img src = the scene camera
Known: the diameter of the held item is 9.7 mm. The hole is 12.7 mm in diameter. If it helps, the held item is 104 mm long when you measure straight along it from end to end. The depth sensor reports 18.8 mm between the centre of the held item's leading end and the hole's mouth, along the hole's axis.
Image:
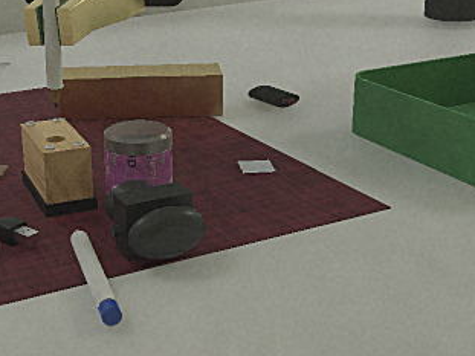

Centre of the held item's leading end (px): (56, 107)
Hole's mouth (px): (55, 139)
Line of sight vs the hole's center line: 72 deg
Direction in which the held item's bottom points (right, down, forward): [-0.01, 0.90, 0.43]
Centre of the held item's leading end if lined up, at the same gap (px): (52, 109)
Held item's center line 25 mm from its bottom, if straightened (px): (53, 67)
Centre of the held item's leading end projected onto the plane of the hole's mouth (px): (58, 137)
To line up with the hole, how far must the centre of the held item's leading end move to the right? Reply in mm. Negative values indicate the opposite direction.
-2
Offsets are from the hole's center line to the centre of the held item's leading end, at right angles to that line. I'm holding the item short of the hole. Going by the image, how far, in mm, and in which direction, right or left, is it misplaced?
2 mm, right
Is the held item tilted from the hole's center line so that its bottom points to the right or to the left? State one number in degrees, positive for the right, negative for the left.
-1
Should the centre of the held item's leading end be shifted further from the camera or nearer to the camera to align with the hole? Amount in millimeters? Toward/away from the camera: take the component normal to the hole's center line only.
Hard to tell from this view: somewhere between 10 mm nearer and 2 mm further. A closer look or another angle would help.
